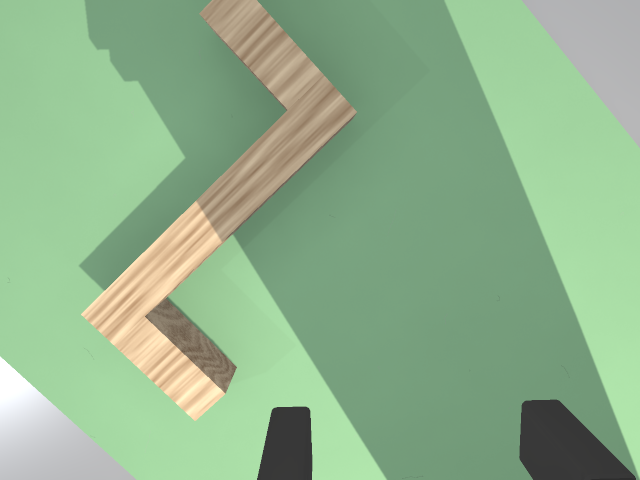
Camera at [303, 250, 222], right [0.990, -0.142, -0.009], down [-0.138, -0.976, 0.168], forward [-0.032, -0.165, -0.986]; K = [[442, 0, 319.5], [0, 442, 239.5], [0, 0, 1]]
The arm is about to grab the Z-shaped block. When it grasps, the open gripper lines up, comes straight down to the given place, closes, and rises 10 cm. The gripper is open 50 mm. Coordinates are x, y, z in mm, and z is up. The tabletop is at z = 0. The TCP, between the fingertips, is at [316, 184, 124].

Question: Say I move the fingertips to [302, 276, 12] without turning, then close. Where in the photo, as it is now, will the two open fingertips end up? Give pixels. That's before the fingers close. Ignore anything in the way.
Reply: [259, 111] and [368, 107]

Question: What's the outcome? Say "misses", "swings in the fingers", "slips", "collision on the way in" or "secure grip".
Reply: secure grip

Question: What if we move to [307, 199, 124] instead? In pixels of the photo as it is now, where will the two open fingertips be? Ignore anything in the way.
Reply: [263, 381] and [475, 376]

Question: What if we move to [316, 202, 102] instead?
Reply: [304, 333] and [481, 328]
